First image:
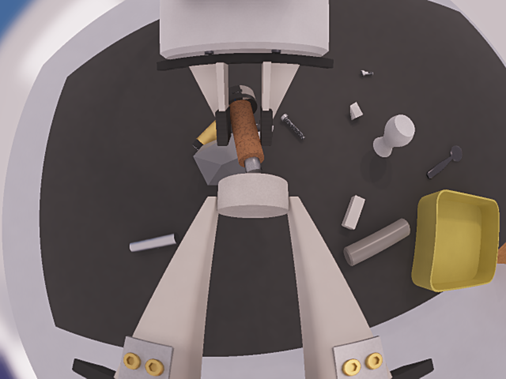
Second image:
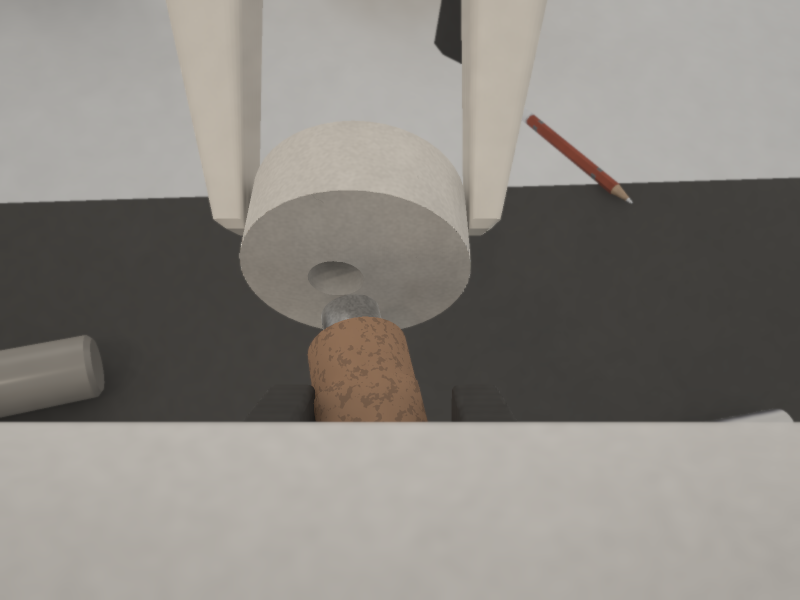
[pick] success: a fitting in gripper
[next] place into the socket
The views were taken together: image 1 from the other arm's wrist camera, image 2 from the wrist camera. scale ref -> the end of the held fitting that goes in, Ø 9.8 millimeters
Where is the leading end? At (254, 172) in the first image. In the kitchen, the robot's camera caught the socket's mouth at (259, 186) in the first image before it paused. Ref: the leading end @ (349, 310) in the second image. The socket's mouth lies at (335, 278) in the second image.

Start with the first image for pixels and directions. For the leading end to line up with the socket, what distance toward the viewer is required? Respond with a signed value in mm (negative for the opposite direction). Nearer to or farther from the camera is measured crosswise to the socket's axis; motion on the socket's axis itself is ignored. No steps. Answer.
-1.9
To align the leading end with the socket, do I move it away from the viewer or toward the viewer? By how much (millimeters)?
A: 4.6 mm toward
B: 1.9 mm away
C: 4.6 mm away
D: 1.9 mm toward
B
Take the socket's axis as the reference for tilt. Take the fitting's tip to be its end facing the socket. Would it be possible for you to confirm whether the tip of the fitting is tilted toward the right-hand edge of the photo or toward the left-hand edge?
It is tilted toward the right-hand edge.
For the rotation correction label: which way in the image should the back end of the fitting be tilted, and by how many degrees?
Right, 12°
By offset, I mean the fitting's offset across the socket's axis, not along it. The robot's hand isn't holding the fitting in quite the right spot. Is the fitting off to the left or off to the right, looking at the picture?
It's off to the left.
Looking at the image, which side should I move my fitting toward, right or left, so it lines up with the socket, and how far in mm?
Right, 3.0 mm
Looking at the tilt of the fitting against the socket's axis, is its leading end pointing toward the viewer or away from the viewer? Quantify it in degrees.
toward, 1 degree
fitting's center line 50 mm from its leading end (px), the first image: (239, 108)
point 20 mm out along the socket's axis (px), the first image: (259, 155)
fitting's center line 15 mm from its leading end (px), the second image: (365, 390)
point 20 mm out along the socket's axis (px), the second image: (327, 379)
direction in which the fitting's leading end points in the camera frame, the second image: [-0.20, -0.81, 0.55]
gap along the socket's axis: 8.1 mm
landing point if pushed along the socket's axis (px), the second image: (352, 272)
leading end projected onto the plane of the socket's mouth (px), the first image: (254, 185)
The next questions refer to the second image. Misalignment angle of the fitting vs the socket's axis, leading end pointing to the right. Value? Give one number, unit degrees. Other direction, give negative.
-12
